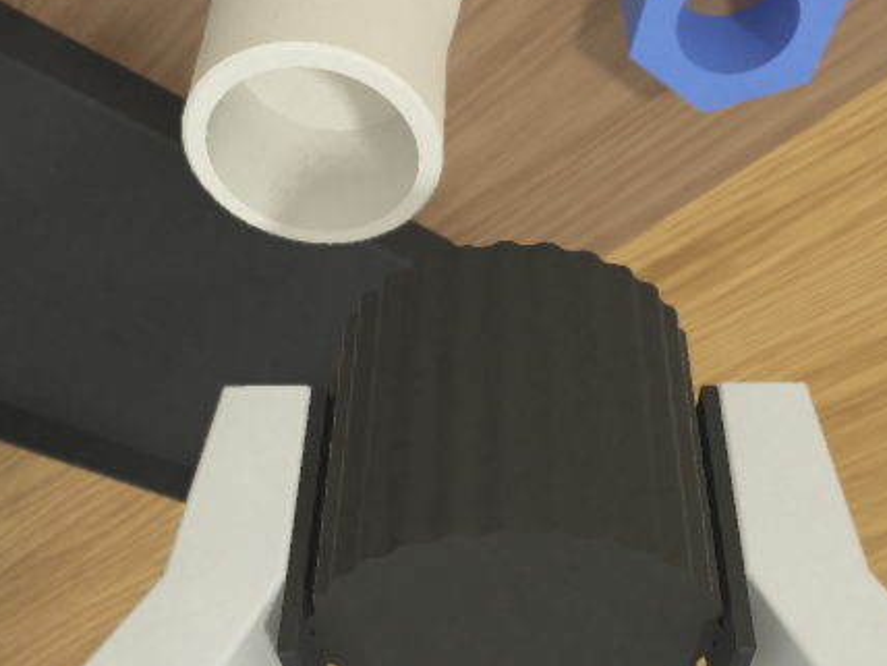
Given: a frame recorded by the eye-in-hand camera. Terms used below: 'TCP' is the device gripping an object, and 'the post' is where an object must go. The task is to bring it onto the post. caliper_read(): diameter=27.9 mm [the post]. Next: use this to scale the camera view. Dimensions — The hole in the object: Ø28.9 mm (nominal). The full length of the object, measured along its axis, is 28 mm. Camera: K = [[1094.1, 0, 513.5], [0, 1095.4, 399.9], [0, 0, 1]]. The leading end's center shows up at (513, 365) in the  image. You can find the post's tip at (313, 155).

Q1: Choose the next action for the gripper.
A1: Shift the object 21.5 mm left. Then guide it straight on.

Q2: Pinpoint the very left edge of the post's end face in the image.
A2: (187, 144)

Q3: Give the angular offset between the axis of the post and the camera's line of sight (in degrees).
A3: 41.6

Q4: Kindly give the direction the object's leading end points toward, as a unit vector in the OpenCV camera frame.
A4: [-0.01, -0.79, 0.61]

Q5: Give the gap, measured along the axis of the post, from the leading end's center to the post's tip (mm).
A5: 27.5

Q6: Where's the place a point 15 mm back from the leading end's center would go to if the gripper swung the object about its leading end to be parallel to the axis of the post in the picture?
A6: (515, 500)

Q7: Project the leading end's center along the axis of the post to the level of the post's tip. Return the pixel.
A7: (510, 170)
